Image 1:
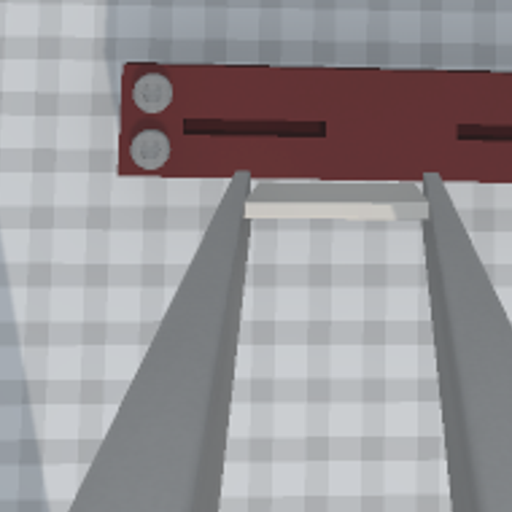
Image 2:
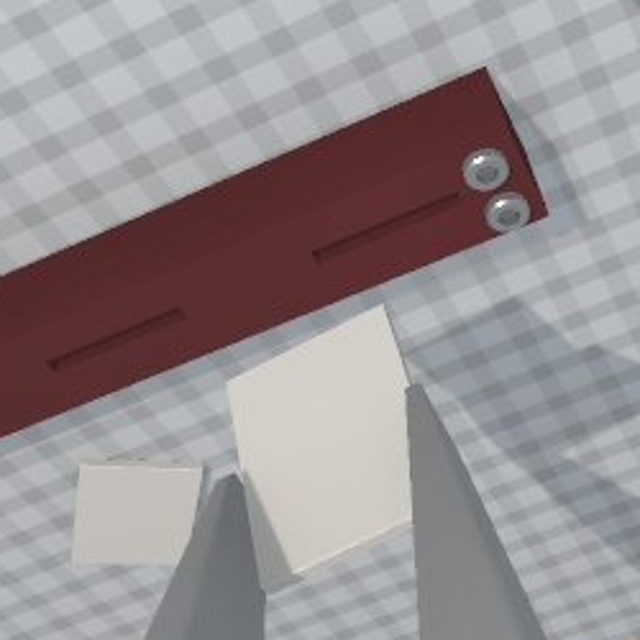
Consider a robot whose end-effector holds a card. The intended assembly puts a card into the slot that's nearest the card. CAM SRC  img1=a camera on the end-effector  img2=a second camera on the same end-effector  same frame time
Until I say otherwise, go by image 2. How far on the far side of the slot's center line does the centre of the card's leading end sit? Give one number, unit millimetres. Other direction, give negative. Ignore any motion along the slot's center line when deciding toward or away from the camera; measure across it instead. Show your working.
Leading end at (307, 346), slot at (386, 228)
Gap along the axis ≈ 24.6 mm
Pushed straight in, it lands at (294, 226)
Its miss has a component of 15.2 px nearer to the camera
Scale that way ≈ 4.91 px/mm
Offset = 15.2 / 4.91 = 3.1 mm
Final answer: -3.1

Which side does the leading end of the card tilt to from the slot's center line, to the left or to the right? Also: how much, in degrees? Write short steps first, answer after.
Leading end at (307, 346)
30 mm back along its center line: (353, 534)
If it were straight, that would be at (327, 538)
The difference has a component of 26.4 px to the right
At about 8.68 px/mm, that's 26.4 / 8.68 = 3.0 mm
Its tail end leans asin(3.0 / 30) = 6° that way, so its leading end points to the left
Final answer: 6° left

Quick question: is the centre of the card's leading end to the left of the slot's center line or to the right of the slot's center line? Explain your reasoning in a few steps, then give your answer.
Leading end at (307, 346), slot at (386, 228)
Gap along the axis ≈ 24.6 mm
Pushed straight in, it lands at (294, 226)
Its miss has a component of 90.6 px to the left
Scale that way ≈ 6.54 px/mm
Offset = 90.6 / 6.54 = 13.9 mm
Final answer: left
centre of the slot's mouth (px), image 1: (254, 128)
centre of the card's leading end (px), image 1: (336, 189)
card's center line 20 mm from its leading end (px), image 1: (336, 201)
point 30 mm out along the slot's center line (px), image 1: (260, 143)
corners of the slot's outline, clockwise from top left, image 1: (183, 118), (325, 121), (325, 137), (183, 134)
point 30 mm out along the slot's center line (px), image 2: (415, 376)
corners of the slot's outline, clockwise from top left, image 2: (310, 252), (457, 191), (463, 203), (318, 263)
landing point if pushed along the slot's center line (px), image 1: (323, 172)

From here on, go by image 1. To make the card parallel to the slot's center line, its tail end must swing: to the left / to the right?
right
